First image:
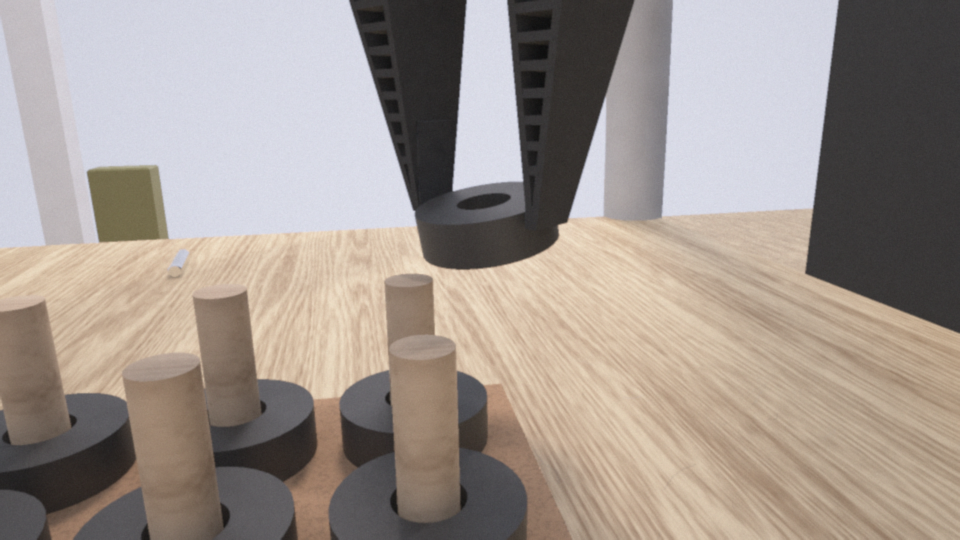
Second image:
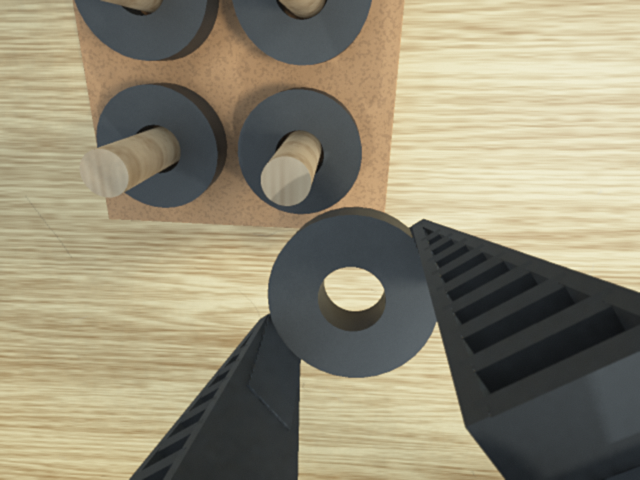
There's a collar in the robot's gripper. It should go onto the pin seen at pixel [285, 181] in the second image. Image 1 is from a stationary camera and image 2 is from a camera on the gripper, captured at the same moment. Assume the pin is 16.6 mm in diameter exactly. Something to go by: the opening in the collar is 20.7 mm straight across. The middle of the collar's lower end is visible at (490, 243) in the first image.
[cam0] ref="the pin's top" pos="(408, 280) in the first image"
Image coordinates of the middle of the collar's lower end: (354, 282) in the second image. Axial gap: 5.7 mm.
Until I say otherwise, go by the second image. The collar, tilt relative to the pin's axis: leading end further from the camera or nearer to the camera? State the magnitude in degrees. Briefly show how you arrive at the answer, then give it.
Leading end at (354, 282)
10 mm back along its center line: (352, 292)
If it were straight, that would be at (354, 297)
The difference has a component of 4.2 px nearer to the camera
At about 2.75 px/mm, that's 4.2 / 2.75 = 1.5 mm
Its tail end leans asin(1.5 / 10) = 9° that way, so its leading end points further from the camera
So: 9 deg further
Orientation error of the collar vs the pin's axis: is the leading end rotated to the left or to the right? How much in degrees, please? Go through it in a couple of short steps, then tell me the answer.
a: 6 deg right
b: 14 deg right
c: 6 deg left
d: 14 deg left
Leading end at (354, 282)
10 mm back along its center line: (352, 292)
If it were straight, that would be at (354, 297)
The difference has a component of 3.0 px to the left
At about 3.13 px/mm, that's 3.0 / 3.13 = 1.0 mm
Its tail end leans asin(1.0 / 10) = 6° that way, so its leading end points to the right
So: a
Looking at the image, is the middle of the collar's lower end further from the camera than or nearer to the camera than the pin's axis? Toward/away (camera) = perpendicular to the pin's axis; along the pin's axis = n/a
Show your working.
The second image: leading end at (354, 282), pin at (285, 181)
The first image: leading end at (490, 243), pin at (408, 280)
Let g be the gap along the axis, d the offset away from the second image's camera, and s the offset to the right in the second image
s ≈ 27.8 mm
In the second image it looks 19.6 mm out along the axis: 0.29 g + 0.9 d - 0.32 s = 19.6
In the first image it looks 12.5 mm out along the axis: 0.96 g - 0.02 d + 0.27 s = 12.5
Solving: g = 5.8 mm, d = 29.8 mm
So: further
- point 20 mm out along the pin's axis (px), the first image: (406, 222)
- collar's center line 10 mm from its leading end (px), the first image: (486, 218)
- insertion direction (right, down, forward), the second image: [0.06, -0.38, 0.92]
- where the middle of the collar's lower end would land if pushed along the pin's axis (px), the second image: (354, 274)
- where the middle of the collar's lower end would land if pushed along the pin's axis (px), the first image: (490, 257)
